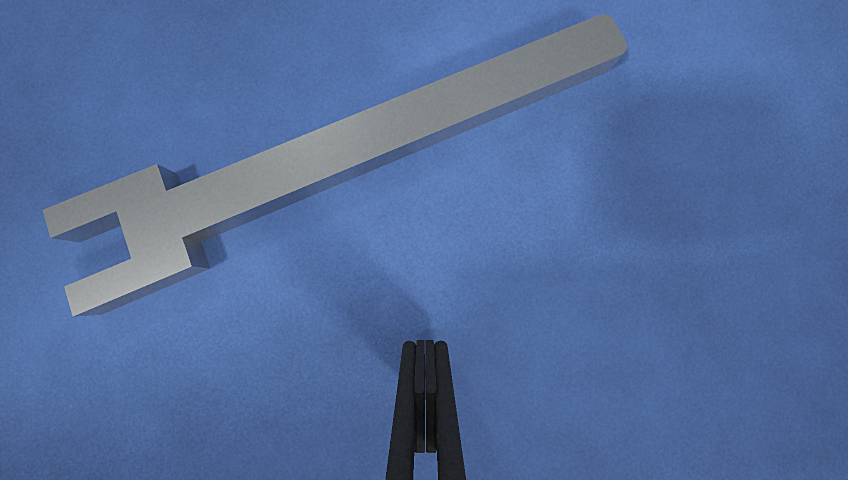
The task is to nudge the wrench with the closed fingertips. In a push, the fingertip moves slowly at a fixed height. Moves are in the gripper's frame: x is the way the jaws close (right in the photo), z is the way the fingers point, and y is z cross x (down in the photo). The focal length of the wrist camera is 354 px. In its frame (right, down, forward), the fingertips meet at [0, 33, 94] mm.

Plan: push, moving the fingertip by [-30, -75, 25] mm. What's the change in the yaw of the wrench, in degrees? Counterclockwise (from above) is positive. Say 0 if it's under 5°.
21

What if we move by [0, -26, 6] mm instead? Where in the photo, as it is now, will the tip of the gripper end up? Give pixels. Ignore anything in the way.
[424, 262]

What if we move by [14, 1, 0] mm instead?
[477, 367]
